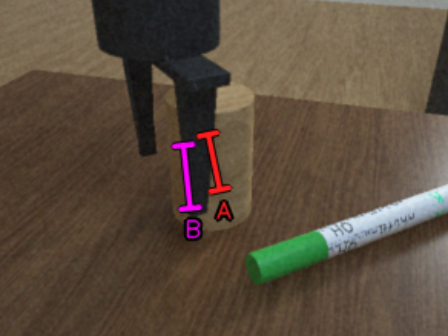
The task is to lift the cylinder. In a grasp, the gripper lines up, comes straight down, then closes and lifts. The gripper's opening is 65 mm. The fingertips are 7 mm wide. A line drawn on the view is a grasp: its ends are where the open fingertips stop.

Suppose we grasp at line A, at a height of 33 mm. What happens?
It's held firmly, and lifts cleanly.
